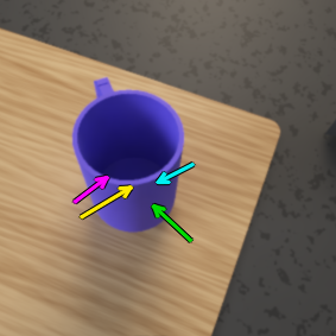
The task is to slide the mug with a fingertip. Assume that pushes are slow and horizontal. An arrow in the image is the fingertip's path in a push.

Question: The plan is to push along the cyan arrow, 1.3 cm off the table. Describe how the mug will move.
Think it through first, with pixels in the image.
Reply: The push goes from [192, 164] to [158, 182].
In the image, it goes mostly left.
The center of mass is at [129, 166]. Projected to the push's height, it's at [131, 181].
The push's line passes below the center of mass.
Pushing left, below the center of mass, turns it clockwise.
Answer: It slides, and turns clockwise by about 20° (seen from above).
